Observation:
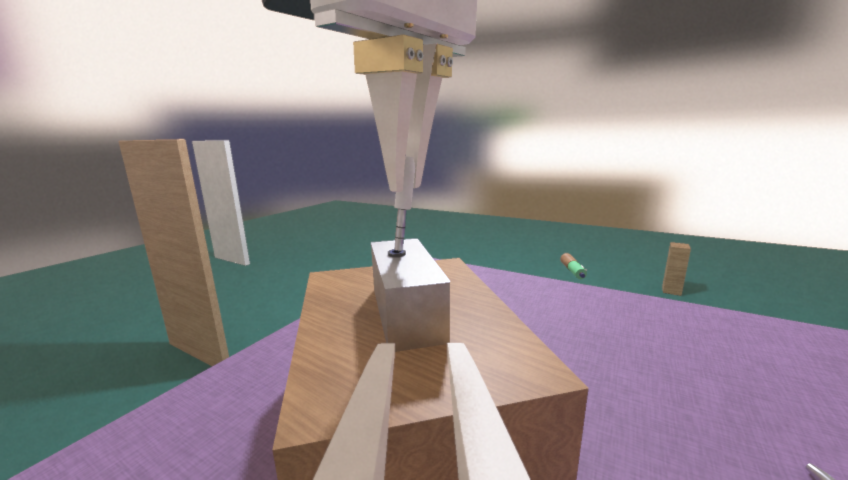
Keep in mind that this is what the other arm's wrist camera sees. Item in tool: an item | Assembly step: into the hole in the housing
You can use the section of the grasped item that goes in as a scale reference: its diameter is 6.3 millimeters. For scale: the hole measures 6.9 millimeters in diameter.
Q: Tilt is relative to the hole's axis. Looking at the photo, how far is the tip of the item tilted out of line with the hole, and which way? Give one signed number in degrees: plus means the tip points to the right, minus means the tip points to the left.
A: -8°
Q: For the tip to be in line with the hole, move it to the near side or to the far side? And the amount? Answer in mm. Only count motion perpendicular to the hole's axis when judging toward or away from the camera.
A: Unclear from this view: somewhere between 1.0 mm to the near side and 9.0 mm to the far side. A closer look or another angle would help.
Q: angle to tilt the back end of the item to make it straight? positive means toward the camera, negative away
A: +5°
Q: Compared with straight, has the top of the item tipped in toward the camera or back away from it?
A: It has tipped 5 degrees back away from the camera.
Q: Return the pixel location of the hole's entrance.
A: (396, 251)
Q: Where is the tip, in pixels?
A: (398, 250)
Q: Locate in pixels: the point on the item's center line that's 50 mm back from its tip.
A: (405, 178)
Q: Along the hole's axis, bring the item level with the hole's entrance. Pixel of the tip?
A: (398, 253)
